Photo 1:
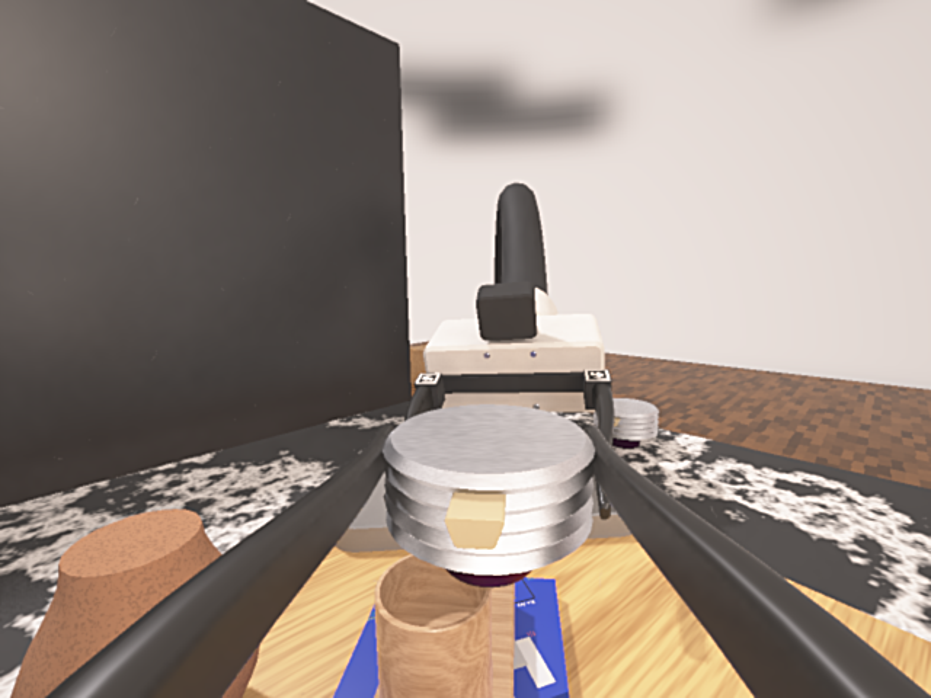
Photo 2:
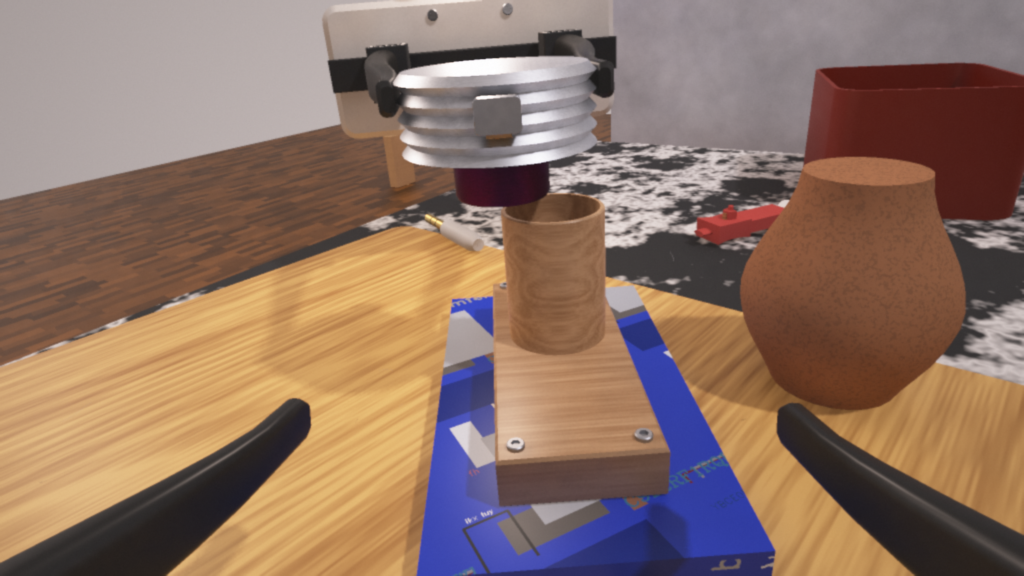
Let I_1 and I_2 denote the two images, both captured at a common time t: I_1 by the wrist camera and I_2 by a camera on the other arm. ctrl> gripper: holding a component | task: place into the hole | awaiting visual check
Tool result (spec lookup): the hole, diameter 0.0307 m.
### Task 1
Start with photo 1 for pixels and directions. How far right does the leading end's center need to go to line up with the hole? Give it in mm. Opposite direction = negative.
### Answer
-16
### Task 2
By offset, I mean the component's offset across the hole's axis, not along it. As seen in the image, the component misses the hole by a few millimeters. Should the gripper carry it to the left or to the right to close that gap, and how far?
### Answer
To the left, 16 mm
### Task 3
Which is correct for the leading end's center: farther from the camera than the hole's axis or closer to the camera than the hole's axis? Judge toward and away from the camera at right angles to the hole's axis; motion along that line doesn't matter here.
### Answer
Farther
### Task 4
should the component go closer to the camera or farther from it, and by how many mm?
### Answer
closer to the camera, 3 mm
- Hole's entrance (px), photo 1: (433,584)
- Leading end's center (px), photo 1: (488,554)
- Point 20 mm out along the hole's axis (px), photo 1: (431,520)
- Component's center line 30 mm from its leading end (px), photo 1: (487,457)
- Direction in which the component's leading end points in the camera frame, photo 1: [0.01, 0.99, 0.15]
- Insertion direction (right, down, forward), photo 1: [0.01, 0.99, 0.15]
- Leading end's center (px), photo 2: (503,194)
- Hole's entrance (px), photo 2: (552,207)
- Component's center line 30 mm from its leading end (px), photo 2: (495,93)
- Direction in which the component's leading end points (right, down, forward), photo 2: [0.07, 0.91, 0.41]
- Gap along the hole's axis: 7 mm
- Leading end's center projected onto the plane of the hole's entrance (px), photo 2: (504,215)
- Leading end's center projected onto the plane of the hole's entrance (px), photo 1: (488,575)
